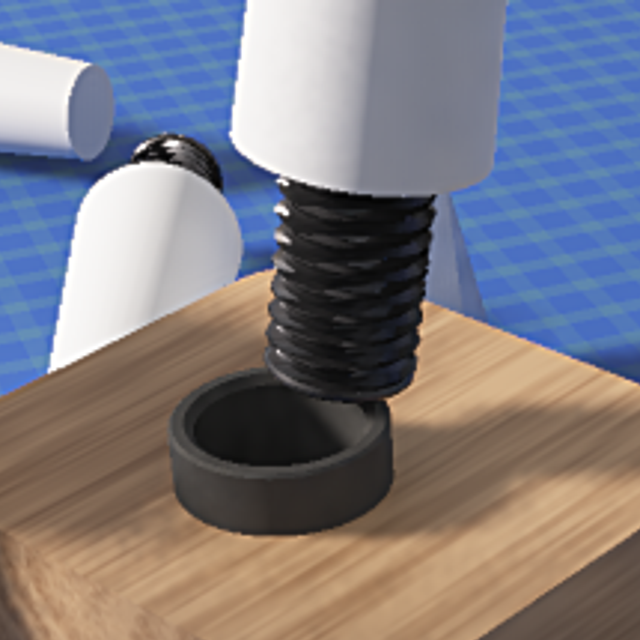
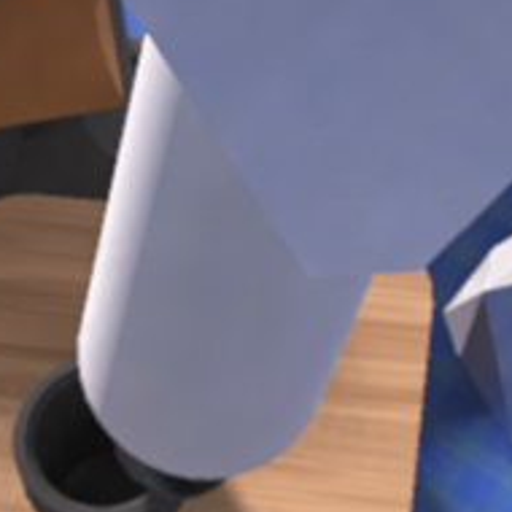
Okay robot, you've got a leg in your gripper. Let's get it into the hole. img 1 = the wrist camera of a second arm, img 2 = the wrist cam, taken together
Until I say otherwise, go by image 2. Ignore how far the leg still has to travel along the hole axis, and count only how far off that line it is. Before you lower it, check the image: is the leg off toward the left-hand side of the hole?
No

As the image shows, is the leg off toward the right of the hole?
Yes

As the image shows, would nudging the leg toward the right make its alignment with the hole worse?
Yes

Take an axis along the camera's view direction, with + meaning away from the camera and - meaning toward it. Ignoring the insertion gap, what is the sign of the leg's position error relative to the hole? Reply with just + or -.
-

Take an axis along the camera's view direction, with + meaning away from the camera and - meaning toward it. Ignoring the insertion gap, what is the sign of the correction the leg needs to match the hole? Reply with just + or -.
+

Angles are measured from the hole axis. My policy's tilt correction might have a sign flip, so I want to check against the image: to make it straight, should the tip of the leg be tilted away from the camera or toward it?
The tip should be tilted toward the camera.

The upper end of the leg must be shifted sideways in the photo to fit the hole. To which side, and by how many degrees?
Left, 7°

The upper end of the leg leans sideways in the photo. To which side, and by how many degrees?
Right, 7°
